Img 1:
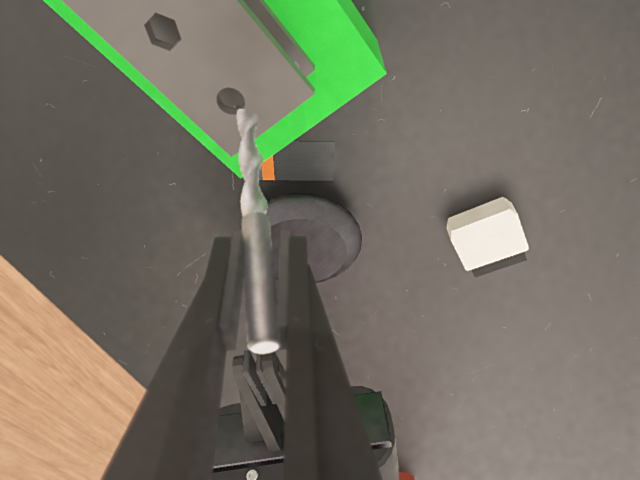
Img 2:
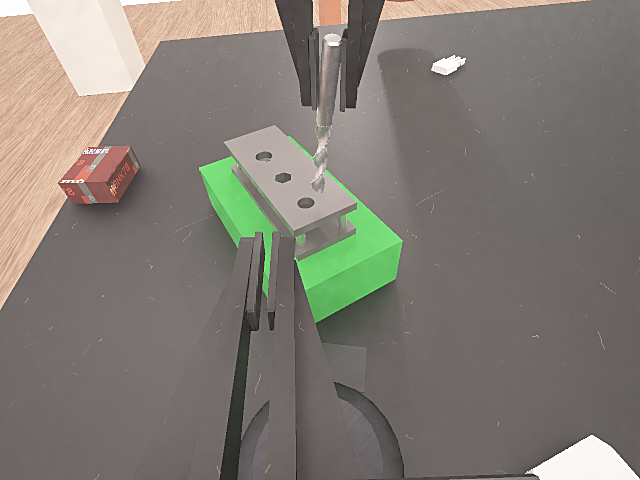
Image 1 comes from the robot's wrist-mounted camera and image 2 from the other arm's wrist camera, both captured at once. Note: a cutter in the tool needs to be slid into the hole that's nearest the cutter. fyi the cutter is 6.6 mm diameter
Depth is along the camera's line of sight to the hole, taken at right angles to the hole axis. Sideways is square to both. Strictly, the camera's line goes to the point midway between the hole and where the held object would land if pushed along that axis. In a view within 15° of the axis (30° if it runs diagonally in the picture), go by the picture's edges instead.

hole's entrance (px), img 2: [305, 202]
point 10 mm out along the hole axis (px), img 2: [304, 187]
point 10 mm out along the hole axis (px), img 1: [225, 116]
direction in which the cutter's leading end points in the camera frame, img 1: [-0.14, -0.79, 0.59]
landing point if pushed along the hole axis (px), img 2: [318, 203]

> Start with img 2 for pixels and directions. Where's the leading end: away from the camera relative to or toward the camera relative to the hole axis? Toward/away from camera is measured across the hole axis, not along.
toward

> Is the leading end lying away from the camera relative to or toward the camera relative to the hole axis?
toward
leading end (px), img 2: [317, 189]
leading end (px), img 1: [247, 114]

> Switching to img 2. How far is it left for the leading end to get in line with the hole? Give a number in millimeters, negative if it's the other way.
6.3

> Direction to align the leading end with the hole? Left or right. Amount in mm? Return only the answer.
6.3 mm left
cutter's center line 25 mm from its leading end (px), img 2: [321, 151]
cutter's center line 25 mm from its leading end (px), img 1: [252, 174]

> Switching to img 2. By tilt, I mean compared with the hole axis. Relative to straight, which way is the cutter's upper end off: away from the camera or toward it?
Its upper end is off toward the camera.
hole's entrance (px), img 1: [230, 101]
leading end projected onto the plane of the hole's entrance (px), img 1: [251, 100]

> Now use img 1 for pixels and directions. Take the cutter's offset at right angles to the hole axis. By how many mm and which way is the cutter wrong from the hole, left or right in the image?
5.9 mm right

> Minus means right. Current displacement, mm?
-5.9 mm

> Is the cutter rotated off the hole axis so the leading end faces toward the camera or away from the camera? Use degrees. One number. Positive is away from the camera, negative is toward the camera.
-6

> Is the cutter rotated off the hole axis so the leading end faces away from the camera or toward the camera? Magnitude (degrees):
6 degrees toward
